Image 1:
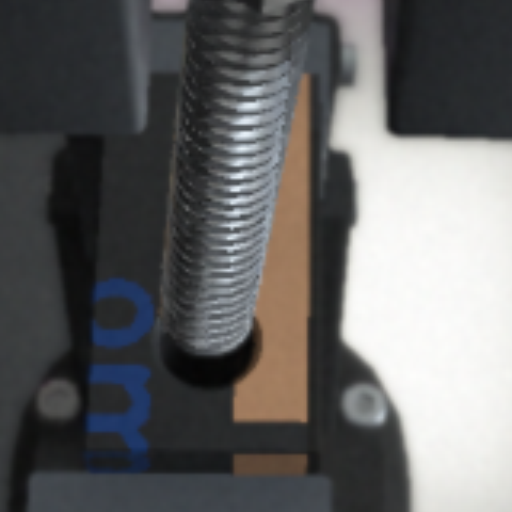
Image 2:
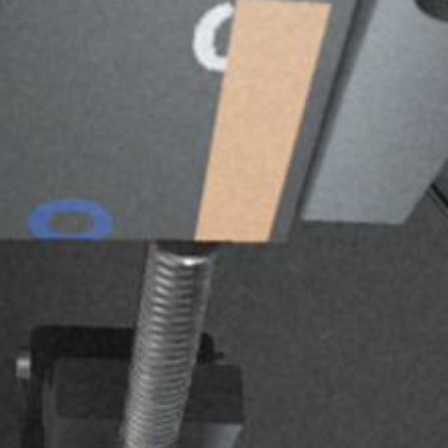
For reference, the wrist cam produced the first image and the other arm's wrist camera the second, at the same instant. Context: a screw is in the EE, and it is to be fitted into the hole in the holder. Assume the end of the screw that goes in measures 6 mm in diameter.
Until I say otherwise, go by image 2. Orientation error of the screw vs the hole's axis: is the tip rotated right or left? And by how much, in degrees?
right, 1 deg
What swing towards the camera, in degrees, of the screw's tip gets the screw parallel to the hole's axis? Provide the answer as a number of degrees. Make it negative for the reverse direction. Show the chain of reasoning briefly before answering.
Tip at (186, 231)
30 mm back along its center line: (150, 426)
If it were straight, that would be at (156, 403)
The difference has a component of 23.8 px towards the camera
At about 8.89 px/mm, that's 23.8 / 8.89 = 2.7 mm
Its back end leans asin(2.7 / 30) = 5° that way, so its tip points away from the camera
Final answer: 5
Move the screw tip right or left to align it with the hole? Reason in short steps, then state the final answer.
Tip at (186, 231), hole at (160, 152)
Gap along the axis ≈ 9.3 mm
Pushed straight in, it lands at (198, 155)
Its miss has a component of 37.9 px right
Scale that way ≈ 14.21 px/mm
Offset = 37.9 / 14.21 = 2.7 mm
Final answer: left
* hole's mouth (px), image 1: (207, 341)
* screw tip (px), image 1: (205, 315)
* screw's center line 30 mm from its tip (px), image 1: (247, 25)
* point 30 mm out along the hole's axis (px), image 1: (194, 96)
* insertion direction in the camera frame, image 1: [0.00, 0.27, 0.96]
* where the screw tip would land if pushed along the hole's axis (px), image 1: (209, 377)
